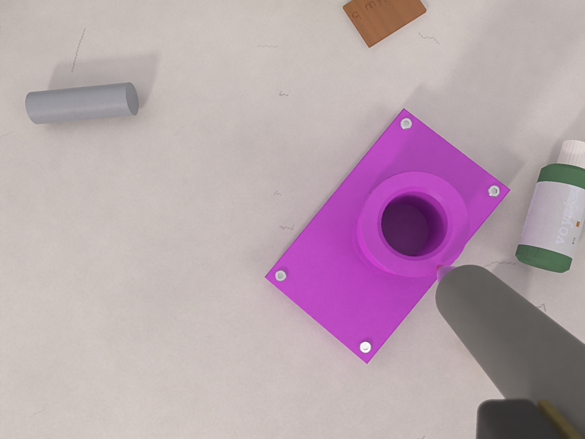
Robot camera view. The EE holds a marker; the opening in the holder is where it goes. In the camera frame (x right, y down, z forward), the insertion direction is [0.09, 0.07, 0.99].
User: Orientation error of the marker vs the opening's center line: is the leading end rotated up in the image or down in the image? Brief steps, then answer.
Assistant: Leading end at (439, 267)
50 mm back along its center line: (497, 325)
If it were straight, that would be at (479, 269)
The difference has a component of 56.5 px down in the image
At about 4.21 px/mm, that's 56.5 / 4.21 = 13.4 mm
Its back end leans asin(13.4 / 50) = 16° that way, so its leading end points up in the image
=> up
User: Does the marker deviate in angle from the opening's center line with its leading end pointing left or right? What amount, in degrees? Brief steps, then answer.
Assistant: Leading end at (439, 267)
50 mm back along its center line: (497, 325)
If it were straight, that would be at (479, 269)
The difference has a component of 19.0 px right
At about 4.31 px/mm, that's 19.0 / 4.31 = 4.4 mm
Its back end leans asin(4.4 / 50) = 5° that way, so its leading end points left
=> left, 5°
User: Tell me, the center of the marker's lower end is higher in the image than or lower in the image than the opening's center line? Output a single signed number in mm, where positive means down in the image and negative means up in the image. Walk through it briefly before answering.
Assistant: Leading end at (439, 267), opening at (414, 223)
Gap along the axis ≈ 1.8 mm
Pushed straight in, it lands at (438, 267)
Its miss has a component of 43.6 px down in the image
Scale that way ≈ 2.93 px/mm
Offset = 43.6 / 2.93 = 14.9 mm
=> 14.9
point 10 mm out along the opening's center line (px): (419, 221)
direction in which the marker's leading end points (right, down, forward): [0.00, -0.20, 0.98]
